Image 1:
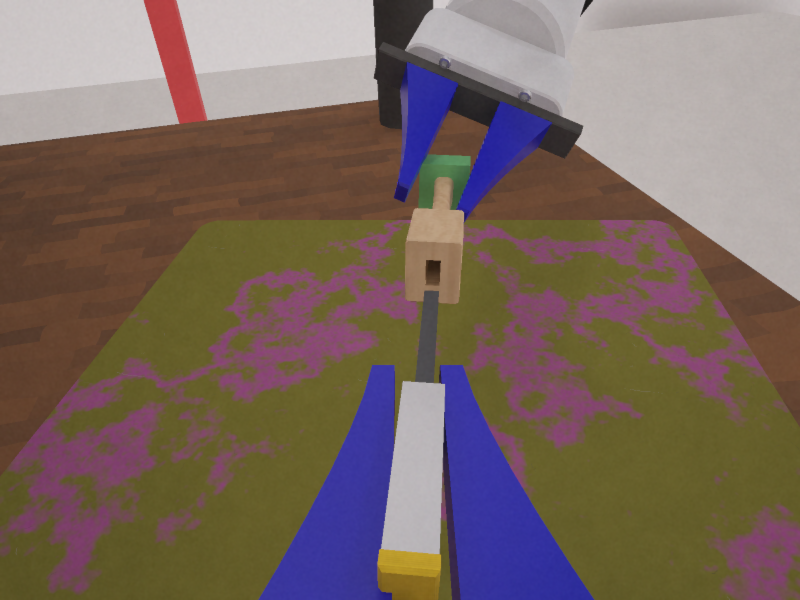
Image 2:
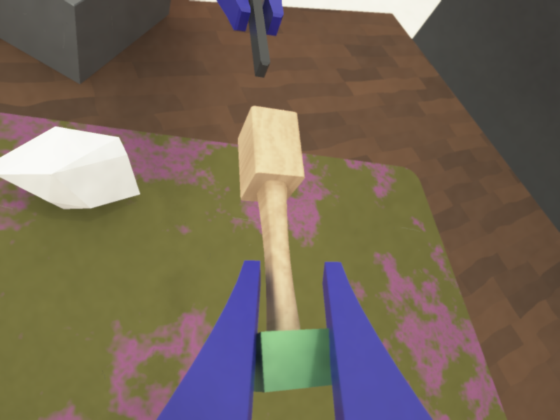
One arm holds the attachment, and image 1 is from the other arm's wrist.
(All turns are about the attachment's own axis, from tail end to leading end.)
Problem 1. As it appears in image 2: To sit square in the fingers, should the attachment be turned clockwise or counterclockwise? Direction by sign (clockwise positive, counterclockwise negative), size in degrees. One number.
-19
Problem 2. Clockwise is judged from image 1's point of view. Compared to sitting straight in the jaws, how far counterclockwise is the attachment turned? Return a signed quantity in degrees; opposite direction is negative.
+19
